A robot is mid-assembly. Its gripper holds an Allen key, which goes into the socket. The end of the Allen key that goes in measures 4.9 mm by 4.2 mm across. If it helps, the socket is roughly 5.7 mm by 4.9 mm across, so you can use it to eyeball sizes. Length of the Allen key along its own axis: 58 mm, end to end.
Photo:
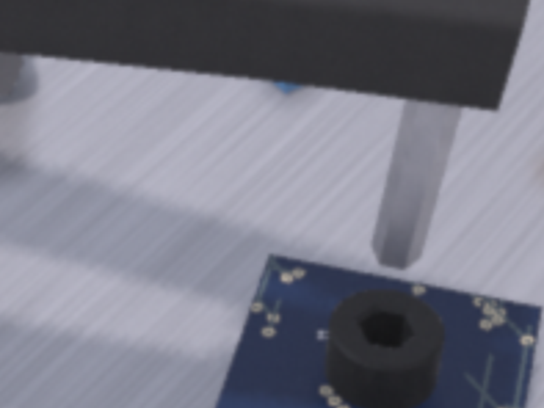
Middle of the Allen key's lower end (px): [395, 253]
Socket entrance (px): [386, 326]
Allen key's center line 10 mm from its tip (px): [412, 186]
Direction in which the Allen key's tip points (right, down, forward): [0.06, 0.62, 0.78]
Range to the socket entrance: 16.1 cm
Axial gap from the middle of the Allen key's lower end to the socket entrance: 9 mm
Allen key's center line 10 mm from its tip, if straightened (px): [406, 176]
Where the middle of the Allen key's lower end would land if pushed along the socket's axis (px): [385, 318]
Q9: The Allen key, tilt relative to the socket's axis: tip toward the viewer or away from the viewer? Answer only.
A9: Away
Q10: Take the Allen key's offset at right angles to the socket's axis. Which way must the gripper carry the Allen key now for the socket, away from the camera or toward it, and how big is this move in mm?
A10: Toward the camera, 1 mm.
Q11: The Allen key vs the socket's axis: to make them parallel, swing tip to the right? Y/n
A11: Yes
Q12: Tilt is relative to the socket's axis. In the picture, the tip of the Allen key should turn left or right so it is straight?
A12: right
